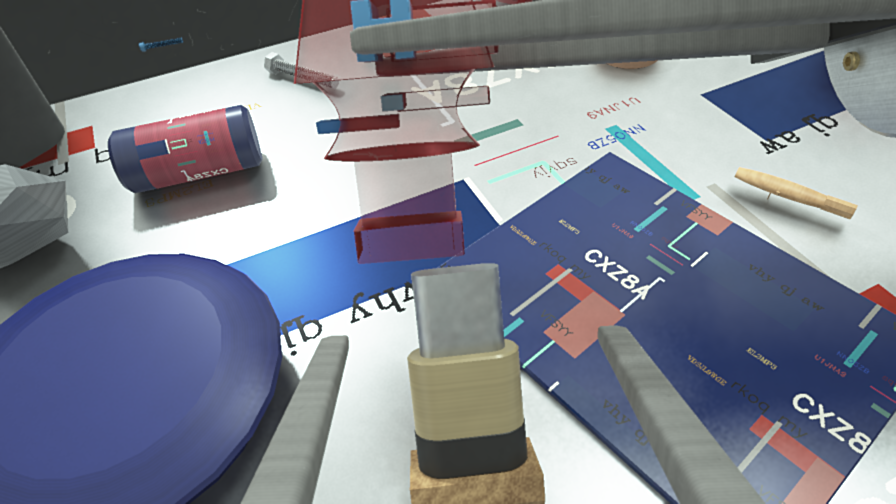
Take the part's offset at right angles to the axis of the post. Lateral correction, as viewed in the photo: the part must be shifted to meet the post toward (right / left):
Right

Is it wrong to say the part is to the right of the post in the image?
Yes

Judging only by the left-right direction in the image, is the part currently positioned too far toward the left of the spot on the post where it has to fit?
Yes

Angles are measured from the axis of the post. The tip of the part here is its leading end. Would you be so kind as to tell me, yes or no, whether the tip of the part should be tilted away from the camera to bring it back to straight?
No

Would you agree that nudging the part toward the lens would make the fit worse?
No

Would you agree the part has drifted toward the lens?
No

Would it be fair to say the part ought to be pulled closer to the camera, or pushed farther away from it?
pulled
